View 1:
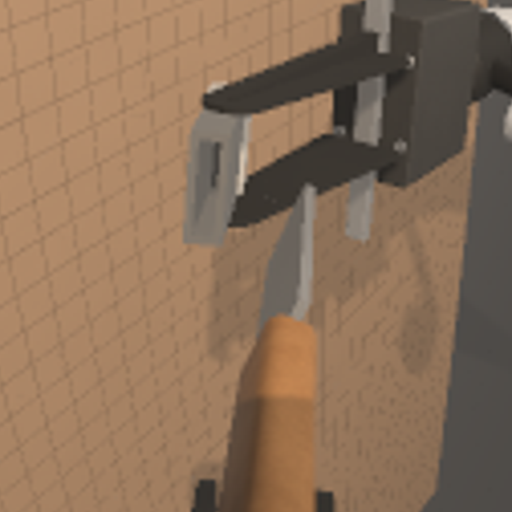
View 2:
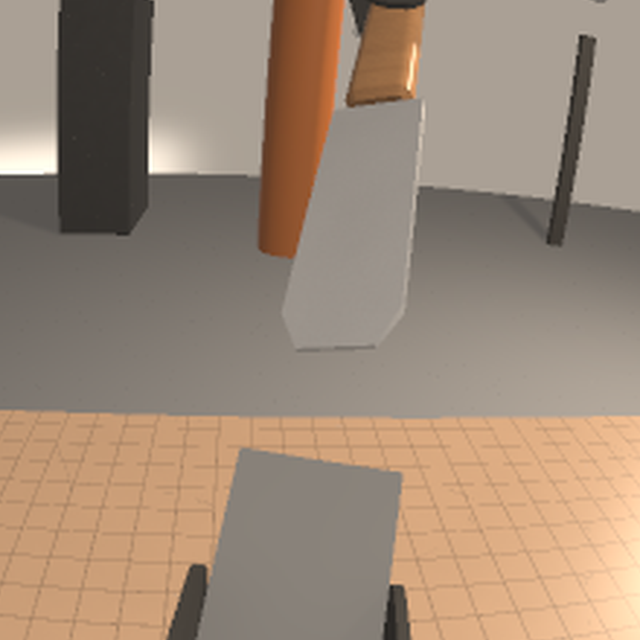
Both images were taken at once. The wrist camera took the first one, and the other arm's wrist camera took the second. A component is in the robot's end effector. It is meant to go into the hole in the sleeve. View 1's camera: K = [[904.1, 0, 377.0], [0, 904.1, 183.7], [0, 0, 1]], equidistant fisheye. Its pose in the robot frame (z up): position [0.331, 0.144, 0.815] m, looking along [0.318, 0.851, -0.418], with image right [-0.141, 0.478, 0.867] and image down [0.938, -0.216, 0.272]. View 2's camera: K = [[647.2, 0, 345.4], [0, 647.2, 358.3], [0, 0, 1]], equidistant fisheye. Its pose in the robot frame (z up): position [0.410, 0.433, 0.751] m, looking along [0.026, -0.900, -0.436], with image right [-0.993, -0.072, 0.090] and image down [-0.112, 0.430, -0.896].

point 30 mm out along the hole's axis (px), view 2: (342, 348)
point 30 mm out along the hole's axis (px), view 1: (190, 227)
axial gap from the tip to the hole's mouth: 14 mm
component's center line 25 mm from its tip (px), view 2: (353, 246)
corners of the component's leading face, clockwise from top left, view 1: (302, 190), (306, 191), (282, 242), (277, 240)
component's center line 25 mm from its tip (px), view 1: (288, 252)
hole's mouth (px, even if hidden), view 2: (320, 470)
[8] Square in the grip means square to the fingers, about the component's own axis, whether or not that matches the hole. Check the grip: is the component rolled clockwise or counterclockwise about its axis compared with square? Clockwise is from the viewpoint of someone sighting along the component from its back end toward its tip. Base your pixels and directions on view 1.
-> clockwise
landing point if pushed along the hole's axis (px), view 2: (322, 416)
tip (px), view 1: (291, 216)
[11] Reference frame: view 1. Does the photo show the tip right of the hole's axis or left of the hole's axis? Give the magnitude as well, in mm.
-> 24 mm right
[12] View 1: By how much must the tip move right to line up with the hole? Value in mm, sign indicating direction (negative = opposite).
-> -24
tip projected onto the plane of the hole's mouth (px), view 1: (293, 199)
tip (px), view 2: (335, 348)
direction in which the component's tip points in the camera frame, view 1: [-0.05, -0.30, 0.95]
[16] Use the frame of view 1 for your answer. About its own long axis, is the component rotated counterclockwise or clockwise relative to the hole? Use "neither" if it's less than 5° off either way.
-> clockwise
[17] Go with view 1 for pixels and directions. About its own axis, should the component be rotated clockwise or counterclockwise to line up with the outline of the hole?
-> counterclockwise
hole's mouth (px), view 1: (206, 189)
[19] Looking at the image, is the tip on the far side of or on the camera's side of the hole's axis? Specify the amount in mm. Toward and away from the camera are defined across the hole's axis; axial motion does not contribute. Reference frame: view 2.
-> 24 mm to the camera's side
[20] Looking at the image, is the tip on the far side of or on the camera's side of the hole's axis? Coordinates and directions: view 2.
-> camera's side
